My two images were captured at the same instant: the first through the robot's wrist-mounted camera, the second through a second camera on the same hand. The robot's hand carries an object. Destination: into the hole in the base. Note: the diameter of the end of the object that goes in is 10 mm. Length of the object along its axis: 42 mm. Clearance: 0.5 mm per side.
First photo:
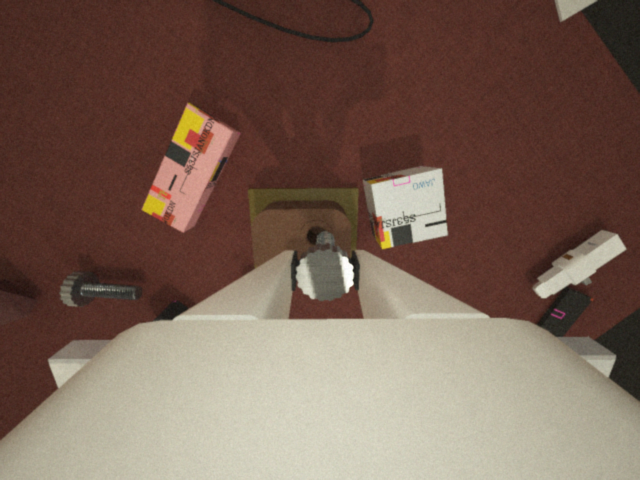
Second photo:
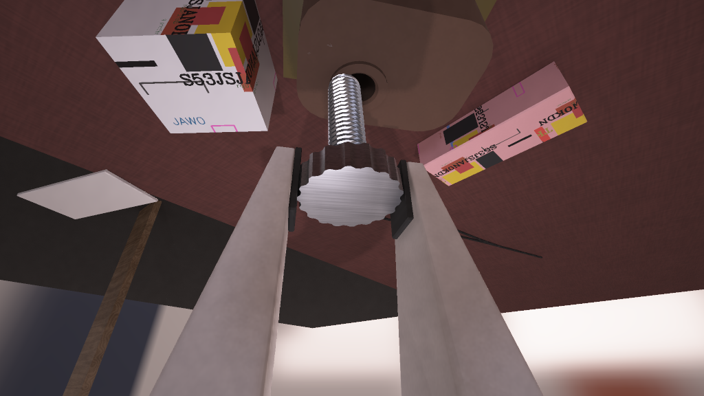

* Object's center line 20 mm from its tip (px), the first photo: (325, 254)
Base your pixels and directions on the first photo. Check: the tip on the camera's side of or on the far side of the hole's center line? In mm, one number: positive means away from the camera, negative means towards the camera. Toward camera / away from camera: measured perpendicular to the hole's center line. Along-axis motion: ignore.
1.4
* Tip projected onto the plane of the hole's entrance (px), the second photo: (344, 84)
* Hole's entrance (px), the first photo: (316, 236)
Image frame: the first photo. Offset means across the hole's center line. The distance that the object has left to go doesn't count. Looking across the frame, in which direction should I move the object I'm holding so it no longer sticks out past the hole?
To the left.
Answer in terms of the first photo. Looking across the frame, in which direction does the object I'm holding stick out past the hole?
To the right.
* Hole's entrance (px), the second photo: (358, 90)
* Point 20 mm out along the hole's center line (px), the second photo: (359, 137)
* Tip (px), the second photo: (344, 87)
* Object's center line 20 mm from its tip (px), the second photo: (346, 133)
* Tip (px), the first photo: (325, 239)
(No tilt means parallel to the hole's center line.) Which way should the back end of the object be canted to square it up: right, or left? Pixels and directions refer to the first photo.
It should be canted right.
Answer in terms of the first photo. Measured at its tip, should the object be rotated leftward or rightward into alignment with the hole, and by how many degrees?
Leftward, 2°
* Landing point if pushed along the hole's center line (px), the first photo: (325, 238)
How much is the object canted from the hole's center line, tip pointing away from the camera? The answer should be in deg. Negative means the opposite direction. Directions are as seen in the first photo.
-3
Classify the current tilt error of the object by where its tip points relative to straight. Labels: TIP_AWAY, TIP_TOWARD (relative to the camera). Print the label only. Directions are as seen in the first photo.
TIP_TOWARD
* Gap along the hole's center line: 1.4 mm
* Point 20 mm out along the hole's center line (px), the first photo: (316, 248)
